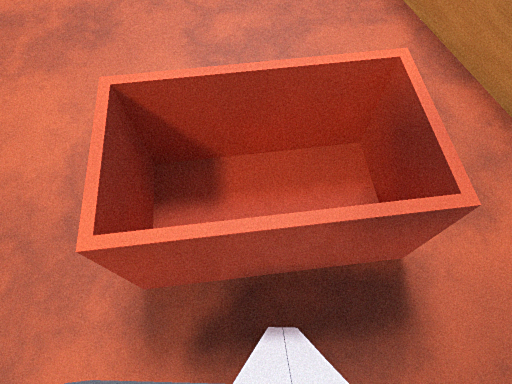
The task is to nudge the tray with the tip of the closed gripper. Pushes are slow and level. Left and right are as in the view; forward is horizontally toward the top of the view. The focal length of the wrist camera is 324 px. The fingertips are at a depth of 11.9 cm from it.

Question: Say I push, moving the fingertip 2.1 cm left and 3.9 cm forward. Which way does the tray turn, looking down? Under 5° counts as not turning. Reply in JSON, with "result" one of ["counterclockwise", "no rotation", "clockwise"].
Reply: {"result": "clockwise"}
